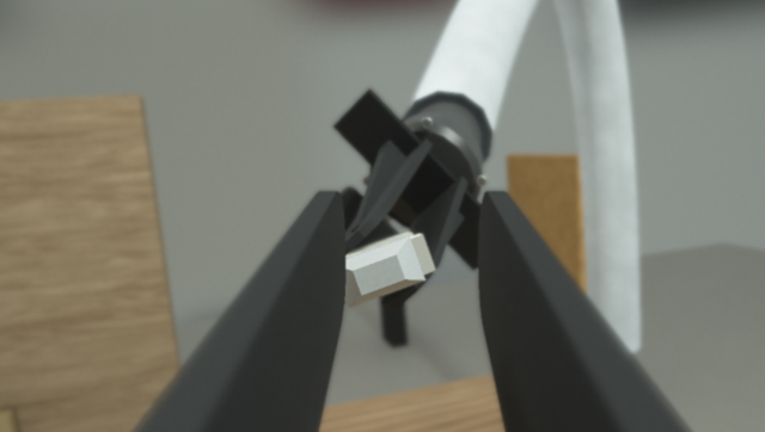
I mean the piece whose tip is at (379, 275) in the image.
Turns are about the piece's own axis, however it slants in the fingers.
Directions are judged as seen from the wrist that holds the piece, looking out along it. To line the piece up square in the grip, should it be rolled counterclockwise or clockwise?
clockwise

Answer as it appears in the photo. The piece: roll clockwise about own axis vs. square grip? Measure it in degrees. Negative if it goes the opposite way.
25

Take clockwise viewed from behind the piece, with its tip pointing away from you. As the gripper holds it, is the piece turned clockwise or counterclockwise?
counterclockwise
